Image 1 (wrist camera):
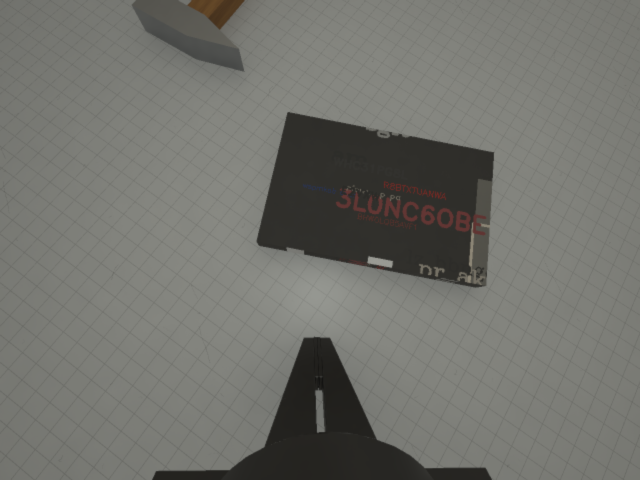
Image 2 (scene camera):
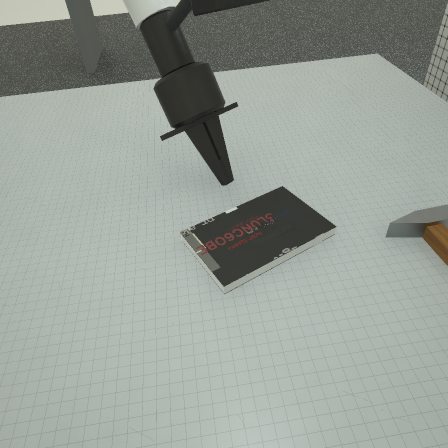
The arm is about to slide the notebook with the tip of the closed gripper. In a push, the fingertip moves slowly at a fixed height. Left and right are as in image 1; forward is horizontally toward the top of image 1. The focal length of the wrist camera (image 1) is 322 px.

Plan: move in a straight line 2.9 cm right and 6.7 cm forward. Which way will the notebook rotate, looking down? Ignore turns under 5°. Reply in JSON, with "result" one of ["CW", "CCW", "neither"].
{"result": "neither"}

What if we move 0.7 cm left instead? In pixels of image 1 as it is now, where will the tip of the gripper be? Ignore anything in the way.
(303, 342)

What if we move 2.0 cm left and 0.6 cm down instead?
(282, 341)

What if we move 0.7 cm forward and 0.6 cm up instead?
(317, 330)
